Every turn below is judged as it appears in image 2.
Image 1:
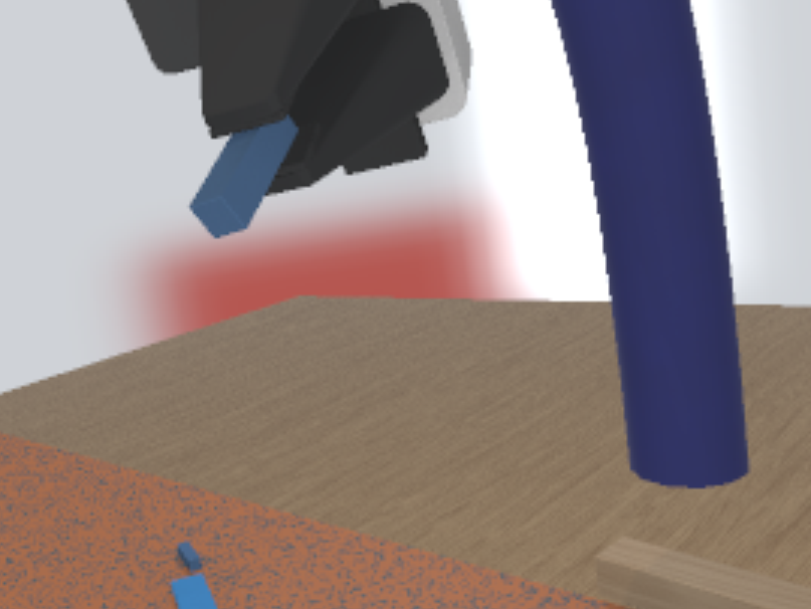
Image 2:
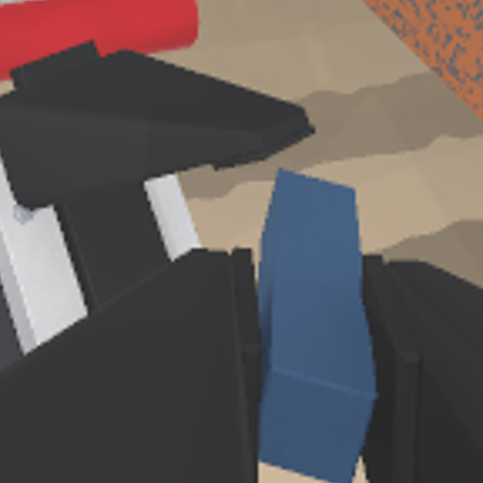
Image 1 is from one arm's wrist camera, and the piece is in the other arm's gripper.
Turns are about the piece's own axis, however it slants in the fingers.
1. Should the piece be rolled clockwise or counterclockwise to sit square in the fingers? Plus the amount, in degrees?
counterclockwise, 11 degrees
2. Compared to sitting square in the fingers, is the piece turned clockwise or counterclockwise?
clockwise
